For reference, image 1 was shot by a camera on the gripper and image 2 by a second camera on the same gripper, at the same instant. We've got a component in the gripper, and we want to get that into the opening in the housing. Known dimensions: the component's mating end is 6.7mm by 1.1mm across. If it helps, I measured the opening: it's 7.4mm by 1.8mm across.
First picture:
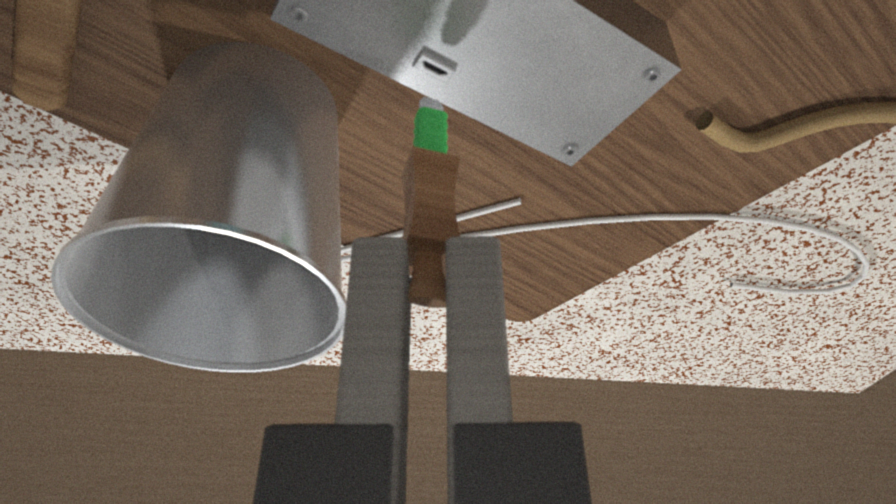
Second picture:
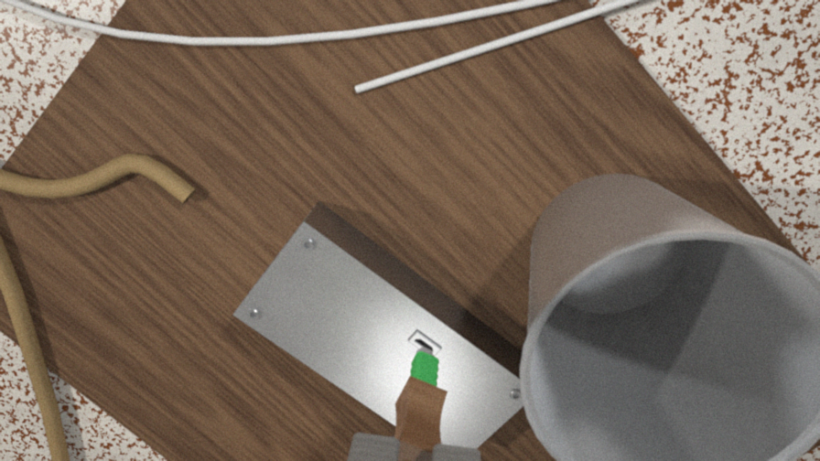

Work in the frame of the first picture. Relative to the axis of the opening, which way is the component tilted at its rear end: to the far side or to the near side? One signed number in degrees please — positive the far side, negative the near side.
-1
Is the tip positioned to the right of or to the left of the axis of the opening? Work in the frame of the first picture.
Left
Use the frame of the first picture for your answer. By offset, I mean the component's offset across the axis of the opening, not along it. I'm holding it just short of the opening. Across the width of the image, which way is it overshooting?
To the left.
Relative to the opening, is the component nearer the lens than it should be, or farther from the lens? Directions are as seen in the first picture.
Farther
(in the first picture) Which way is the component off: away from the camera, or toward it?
away
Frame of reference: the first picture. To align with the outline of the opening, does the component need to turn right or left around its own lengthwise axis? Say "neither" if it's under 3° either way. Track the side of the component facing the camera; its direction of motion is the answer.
Right
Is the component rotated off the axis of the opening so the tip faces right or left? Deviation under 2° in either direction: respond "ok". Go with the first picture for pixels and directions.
ok
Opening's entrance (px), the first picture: [434, 69]
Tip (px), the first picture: [431, 99]
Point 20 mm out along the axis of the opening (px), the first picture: [433, 120]
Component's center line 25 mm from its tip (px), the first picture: [430, 167]
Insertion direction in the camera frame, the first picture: [0.00, -0.81, 0.59]
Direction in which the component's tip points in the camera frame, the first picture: [-0.01, -0.80, 0.60]
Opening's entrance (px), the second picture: [424, 345]
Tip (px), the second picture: [426, 349]
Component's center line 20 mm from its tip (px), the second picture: [422, 386]
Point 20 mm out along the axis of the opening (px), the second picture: [420, 380]
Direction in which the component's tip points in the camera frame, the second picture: [0.09, -0.38, 0.92]
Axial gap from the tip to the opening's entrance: 7.8 mm
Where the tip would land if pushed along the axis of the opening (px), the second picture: [428, 336]
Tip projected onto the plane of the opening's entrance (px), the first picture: [431, 80]
